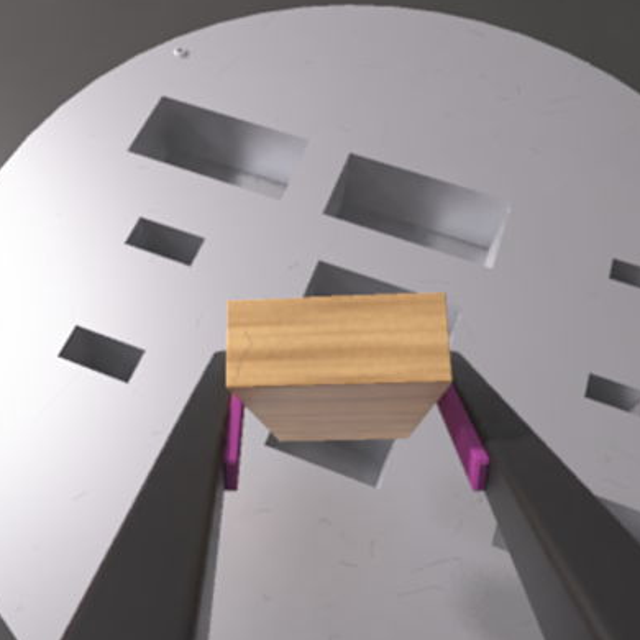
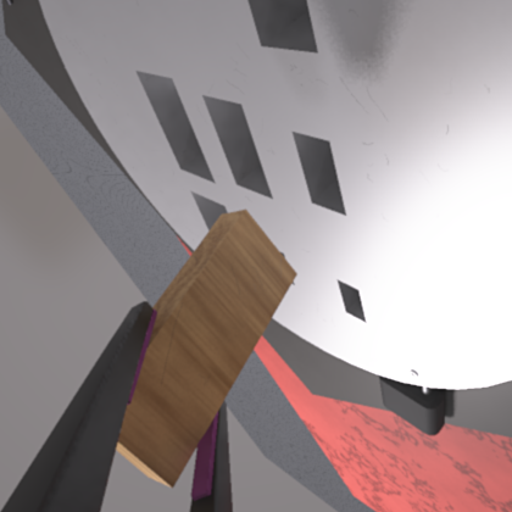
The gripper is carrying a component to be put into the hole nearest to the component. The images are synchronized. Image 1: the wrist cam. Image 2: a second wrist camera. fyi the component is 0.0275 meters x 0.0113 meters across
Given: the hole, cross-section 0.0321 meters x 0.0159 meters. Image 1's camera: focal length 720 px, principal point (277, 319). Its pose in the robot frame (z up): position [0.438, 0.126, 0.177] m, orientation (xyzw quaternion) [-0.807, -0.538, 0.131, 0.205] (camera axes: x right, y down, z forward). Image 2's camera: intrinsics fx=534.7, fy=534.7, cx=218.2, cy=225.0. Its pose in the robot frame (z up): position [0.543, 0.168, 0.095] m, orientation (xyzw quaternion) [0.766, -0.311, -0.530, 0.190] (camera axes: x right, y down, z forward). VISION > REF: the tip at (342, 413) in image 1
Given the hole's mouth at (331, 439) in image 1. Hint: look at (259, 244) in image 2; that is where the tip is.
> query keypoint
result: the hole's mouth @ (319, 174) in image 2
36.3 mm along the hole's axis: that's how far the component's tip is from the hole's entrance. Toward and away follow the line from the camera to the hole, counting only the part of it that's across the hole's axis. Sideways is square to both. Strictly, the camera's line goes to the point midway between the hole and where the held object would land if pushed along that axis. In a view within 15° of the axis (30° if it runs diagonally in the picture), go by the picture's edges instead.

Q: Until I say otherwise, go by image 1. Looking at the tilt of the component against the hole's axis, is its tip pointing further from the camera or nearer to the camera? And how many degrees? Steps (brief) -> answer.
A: Tip at (342, 413)
50 mm back along its center line: (338, 370)
If it were straight, that would be at (370, 299)
The difference has a component of 71.2 px nearer to the camera
At about 5.77 px/mm, that's 71.2 / 5.77 = 12.3 mm
Its rear end leans asin(12.3 / 50) = 14° that way, so its tip points further from the camera
=> Further, 14°

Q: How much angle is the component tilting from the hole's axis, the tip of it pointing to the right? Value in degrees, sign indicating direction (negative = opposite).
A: +3

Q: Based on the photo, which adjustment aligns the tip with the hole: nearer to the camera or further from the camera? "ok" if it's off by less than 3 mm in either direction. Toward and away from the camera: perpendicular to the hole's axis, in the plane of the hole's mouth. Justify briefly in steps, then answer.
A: Image 1: tip at (342, 413), hole at (331, 439)
Image 2: tip at (259, 244), hole at (319, 174)
Let g be the gap along the axis, d the offset away from image 1's camera, and s the offset to the right in image 1
s ≈ 1.3 mm
In image 1 it looks 6.1 mm out along the axis: 0.33 g + 0.94 d - 0.01 s = 6.1
In image 2 it looks 27.4 mm out along the axis: 0.84 g + 0.42 d - 0.34 s = 27.4
Solving: g = 36.3 mm, d = -6.2 mm
=> Further

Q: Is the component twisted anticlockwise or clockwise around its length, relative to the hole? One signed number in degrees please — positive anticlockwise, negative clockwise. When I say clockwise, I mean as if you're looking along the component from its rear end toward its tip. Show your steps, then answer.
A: Across its tip, its midline runs from (279, 415) to (406, 412)
Matched to the hole, that would run from (283, 392) to (403, 435)
So it's rolled about 21° anticlockwise
=> +21
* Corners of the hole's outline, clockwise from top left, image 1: (285, 393), (397, 434), (379, 489), (263, 445)
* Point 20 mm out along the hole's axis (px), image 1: (337, 412)
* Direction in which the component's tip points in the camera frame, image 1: [0.10, 0.26, 0.96]
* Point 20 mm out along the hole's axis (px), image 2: (281, 210)
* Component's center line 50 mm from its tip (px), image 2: (169, 381)
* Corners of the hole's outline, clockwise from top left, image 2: (291, 131), (329, 141), (346, 216), (311, 203)
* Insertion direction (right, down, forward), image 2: [0.69, -0.62, 0.37]
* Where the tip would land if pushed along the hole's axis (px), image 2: (332, 174)
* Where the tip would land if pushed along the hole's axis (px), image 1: (330, 463)
